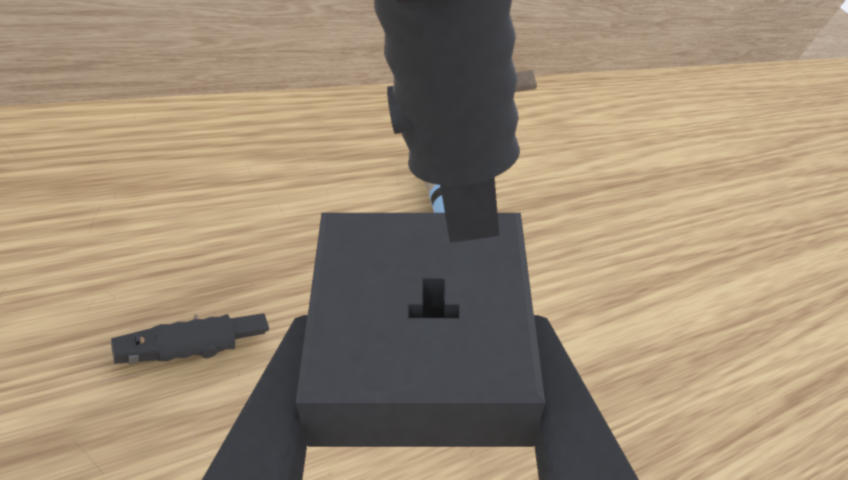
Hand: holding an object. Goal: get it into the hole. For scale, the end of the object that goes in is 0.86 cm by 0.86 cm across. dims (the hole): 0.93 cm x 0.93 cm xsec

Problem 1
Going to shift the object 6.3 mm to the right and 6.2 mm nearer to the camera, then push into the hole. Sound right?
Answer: No. That move goes the wrong way. Tilt the object's rear end 7.4° to the right and 3.9° further from the camera, pivoting on its leading end. Twist it 4.1° clockwise, as seen from its rear end. Move the object 6.3 mm to the left and 6.2 mm nearer to the camera. Then slide it straight in.

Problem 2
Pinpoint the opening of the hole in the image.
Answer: x=433, y=297

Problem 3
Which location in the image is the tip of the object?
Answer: x=471, y=221

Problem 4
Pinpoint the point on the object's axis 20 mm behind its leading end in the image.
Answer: x=461, y=139

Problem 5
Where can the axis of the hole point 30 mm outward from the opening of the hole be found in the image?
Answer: x=435, y=180

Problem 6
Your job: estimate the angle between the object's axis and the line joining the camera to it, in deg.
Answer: 39.6

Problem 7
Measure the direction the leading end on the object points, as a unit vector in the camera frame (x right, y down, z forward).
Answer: [0.13, 0.61, 0.78]

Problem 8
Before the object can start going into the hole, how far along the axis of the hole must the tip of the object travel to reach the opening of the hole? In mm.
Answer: 14.5 mm

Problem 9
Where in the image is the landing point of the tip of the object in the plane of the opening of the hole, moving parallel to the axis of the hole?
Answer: x=467, y=273

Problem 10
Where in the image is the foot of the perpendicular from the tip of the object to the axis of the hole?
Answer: x=434, y=246
